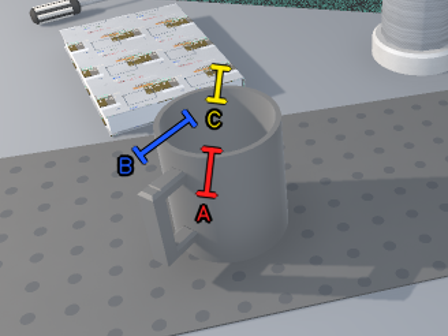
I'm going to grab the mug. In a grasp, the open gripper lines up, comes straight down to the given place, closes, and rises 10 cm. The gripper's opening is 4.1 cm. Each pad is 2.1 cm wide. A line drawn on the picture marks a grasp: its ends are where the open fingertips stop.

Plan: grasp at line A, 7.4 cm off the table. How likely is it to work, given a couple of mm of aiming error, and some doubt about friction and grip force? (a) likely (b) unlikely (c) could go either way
a
